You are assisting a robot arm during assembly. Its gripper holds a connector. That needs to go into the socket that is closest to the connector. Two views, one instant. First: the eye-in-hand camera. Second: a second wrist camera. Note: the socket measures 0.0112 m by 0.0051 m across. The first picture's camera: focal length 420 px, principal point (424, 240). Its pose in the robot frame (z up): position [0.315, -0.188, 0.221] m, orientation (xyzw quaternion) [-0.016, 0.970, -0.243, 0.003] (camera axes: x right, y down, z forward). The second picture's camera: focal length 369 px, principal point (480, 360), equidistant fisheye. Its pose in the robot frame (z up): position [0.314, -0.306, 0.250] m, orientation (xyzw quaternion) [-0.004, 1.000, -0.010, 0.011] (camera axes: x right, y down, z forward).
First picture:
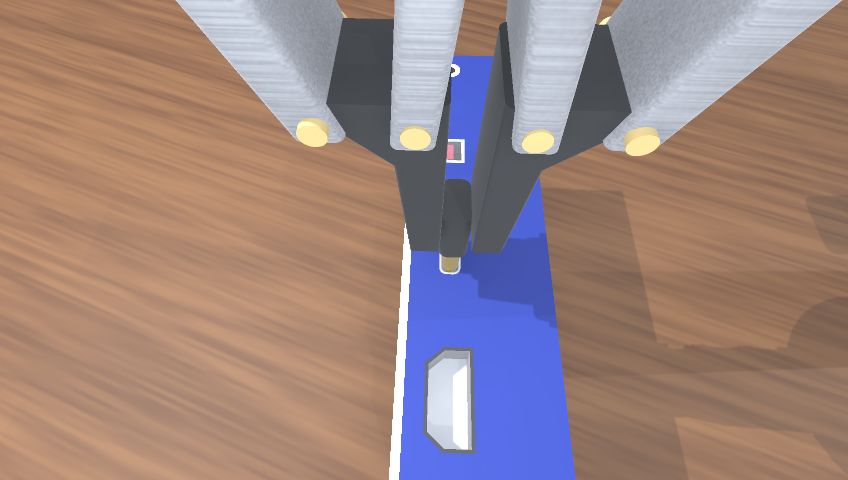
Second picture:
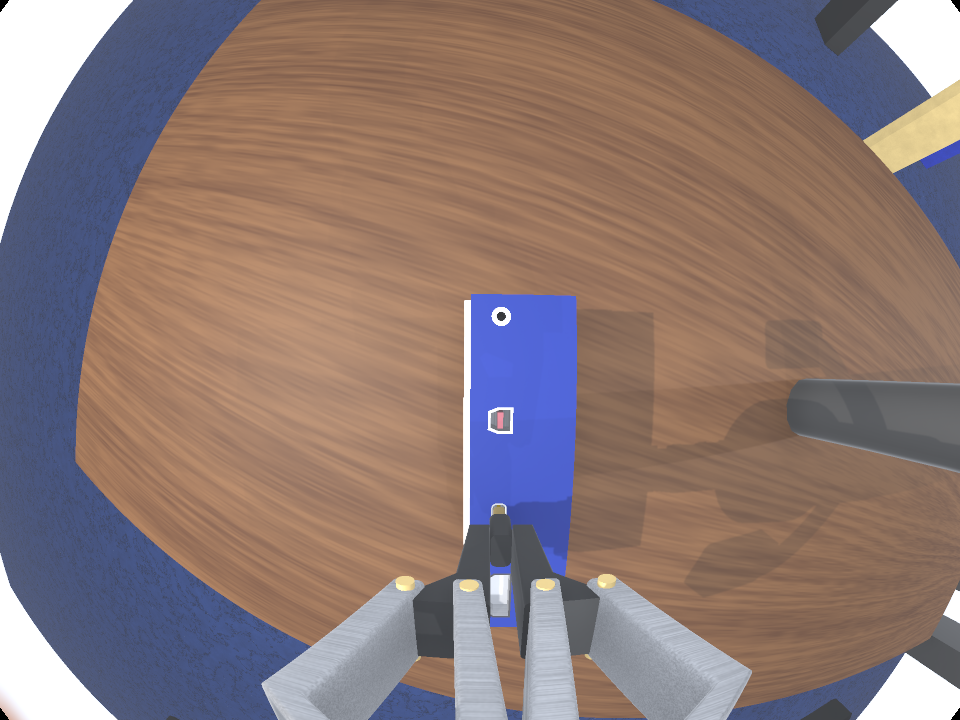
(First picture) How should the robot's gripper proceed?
It's lined up and straight, so guide it straight in.
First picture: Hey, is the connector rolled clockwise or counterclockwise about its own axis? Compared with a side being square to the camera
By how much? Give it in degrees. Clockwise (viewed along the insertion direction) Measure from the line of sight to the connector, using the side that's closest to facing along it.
counterclockwise, 6.2°
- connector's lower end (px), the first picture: (450, 253)
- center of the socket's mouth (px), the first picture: (449, 255)
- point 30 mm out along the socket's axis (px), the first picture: (456, 200)
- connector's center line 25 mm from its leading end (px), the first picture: (455, 208)
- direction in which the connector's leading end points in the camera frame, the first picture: [0.00, 0.47, 0.88]
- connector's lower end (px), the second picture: (498, 518)
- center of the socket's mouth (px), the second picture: (498, 517)
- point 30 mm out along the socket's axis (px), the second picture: (501, 551)
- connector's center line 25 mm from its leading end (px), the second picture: (500, 546)
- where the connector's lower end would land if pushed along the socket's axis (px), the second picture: (498, 517)
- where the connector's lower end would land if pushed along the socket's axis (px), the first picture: (449, 255)
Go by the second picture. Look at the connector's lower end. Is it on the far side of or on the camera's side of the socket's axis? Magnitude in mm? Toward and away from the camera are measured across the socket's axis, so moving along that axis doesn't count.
0.0 mm
